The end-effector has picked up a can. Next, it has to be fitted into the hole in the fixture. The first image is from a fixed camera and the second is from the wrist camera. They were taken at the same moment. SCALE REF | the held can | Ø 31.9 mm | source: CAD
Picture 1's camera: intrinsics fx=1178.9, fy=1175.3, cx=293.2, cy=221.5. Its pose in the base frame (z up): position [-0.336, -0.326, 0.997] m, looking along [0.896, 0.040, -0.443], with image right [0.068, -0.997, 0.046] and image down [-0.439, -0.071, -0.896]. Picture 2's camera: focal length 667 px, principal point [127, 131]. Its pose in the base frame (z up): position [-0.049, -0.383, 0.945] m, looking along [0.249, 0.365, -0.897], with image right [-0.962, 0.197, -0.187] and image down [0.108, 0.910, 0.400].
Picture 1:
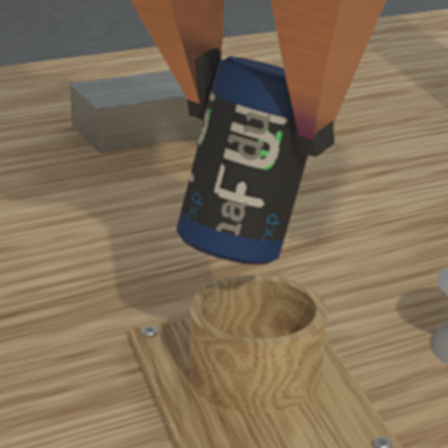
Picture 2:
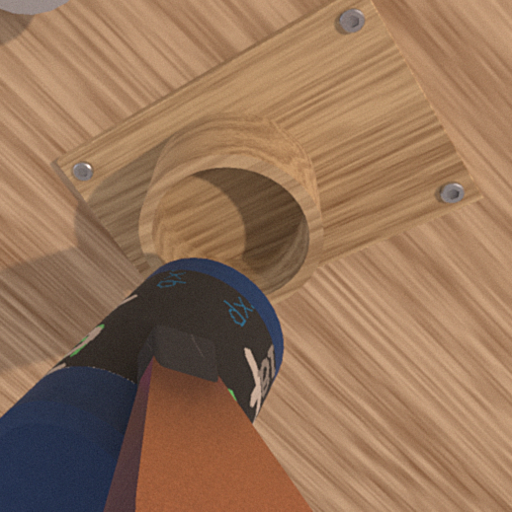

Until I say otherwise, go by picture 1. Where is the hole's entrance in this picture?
[258, 307]
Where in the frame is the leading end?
[226, 248]
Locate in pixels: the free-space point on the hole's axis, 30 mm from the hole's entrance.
[262, 218]
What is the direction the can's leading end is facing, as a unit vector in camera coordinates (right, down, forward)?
[-0.27, 0.94, 0.21]
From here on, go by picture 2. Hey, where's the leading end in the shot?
[209, 326]
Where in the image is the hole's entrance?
[228, 237]
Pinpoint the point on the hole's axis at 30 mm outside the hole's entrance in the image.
[220, 326]
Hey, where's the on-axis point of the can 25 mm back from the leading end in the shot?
[160, 393]
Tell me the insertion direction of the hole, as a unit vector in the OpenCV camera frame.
[0.19, -0.40, 0.90]
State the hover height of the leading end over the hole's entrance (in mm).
17
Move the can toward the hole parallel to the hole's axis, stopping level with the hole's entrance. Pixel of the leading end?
[215, 277]
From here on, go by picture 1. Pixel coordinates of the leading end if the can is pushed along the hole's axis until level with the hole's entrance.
[225, 297]
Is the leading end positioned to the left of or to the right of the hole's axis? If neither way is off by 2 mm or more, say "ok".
Left
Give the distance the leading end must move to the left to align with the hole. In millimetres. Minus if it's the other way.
-10
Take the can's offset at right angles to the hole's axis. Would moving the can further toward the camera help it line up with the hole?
Yes
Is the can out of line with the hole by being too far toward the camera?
No
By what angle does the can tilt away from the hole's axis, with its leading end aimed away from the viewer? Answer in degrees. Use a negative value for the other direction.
-13
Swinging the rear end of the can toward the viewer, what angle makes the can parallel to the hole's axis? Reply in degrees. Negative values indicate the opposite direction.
13
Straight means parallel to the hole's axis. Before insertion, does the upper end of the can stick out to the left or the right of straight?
right
